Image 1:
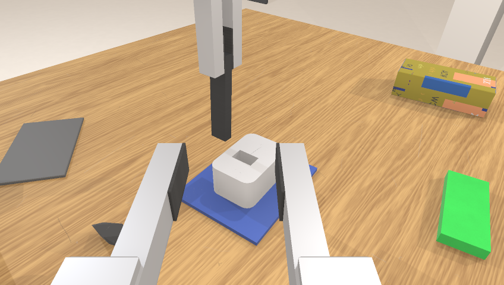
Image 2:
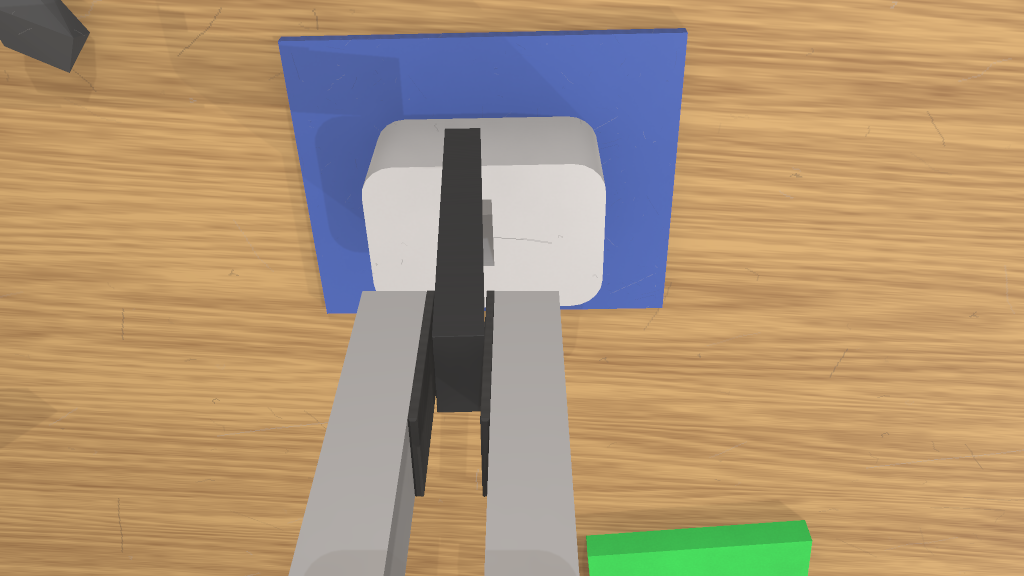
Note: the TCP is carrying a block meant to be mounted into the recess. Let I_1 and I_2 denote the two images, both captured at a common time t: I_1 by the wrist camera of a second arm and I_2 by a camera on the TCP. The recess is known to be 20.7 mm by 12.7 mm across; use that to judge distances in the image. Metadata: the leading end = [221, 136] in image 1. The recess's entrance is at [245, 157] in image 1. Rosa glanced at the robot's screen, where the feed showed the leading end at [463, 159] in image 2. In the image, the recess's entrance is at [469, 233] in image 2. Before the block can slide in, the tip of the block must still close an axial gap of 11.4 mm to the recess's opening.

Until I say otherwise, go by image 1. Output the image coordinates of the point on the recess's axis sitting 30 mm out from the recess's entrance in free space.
[245, 130]

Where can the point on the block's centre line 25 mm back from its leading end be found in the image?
[221, 113]

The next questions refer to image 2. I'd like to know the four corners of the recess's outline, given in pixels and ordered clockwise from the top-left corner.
[443, 200], [491, 199], [494, 265], [448, 266]

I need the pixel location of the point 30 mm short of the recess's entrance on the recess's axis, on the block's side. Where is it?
[463, 297]

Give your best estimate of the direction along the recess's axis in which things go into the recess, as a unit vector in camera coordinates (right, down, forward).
[0.00, -0.57, 0.82]

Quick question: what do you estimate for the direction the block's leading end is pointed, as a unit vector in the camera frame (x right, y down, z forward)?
[-0.04, -0.57, 0.82]

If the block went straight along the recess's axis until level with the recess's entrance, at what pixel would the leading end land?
[466, 139]

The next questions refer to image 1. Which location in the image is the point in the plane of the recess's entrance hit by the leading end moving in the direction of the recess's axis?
[221, 146]

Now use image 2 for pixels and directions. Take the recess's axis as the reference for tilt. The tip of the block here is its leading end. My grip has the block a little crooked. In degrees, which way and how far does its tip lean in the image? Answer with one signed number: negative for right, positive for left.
2°

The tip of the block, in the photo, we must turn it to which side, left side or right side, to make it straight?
right

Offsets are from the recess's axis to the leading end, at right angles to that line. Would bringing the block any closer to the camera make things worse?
Yes

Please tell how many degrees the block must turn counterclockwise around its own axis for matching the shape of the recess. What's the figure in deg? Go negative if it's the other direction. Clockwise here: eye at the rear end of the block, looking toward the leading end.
1

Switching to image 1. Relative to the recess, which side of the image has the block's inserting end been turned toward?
Left

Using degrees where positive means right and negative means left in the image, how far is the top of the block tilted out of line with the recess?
2°
